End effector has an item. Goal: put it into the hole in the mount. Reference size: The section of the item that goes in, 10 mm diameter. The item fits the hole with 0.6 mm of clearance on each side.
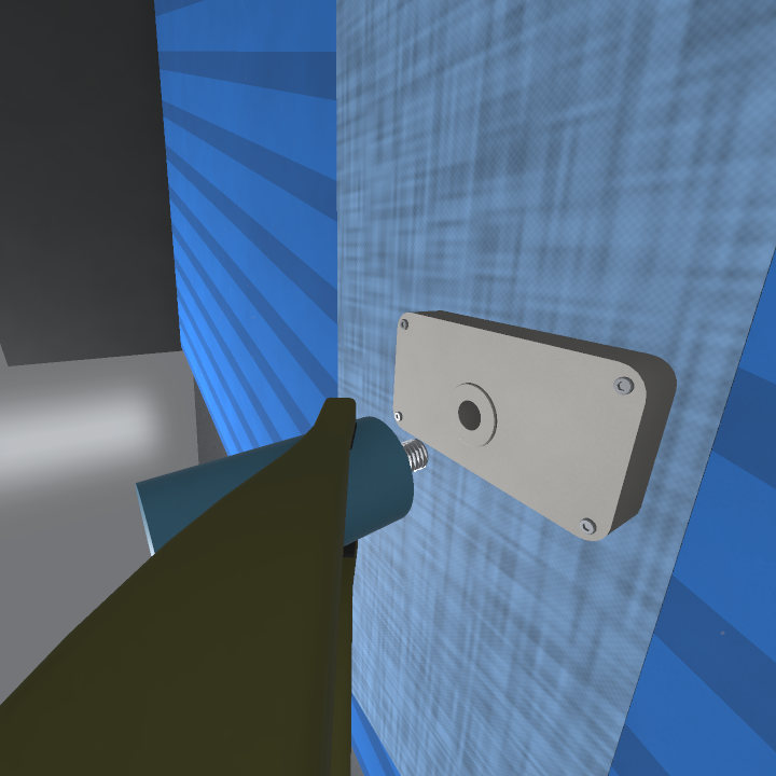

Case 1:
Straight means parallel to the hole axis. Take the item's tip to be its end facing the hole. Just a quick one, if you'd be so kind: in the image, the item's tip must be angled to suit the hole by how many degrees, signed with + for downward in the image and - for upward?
+3°
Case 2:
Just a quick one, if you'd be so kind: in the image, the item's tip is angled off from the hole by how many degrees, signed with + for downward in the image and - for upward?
-3°
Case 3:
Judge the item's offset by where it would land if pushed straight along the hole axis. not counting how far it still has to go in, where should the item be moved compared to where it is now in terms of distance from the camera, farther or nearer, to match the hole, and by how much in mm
farther, 1.0 mm
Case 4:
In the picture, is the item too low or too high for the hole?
It's too low in the picture.
